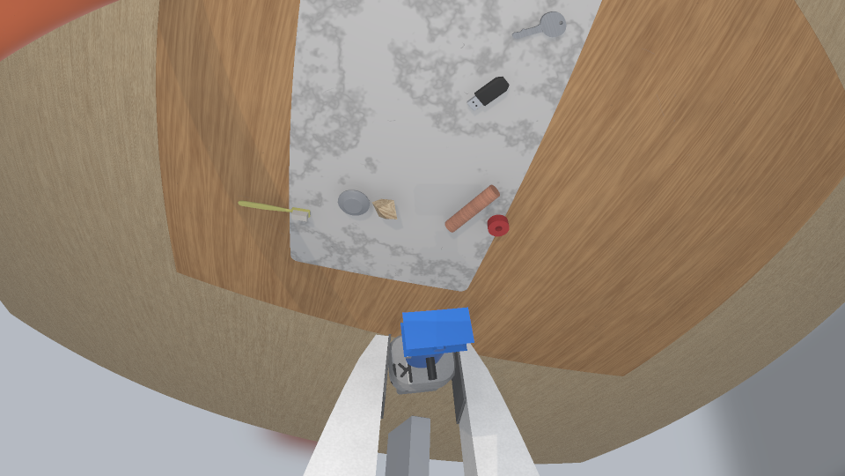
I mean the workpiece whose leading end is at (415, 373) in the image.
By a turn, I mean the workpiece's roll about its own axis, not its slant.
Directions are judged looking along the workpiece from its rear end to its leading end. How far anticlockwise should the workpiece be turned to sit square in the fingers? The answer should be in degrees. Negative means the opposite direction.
-10.7
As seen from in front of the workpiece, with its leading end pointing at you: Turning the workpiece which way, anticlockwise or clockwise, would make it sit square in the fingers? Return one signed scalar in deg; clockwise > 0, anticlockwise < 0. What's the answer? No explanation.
-10.7
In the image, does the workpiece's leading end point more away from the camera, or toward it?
away
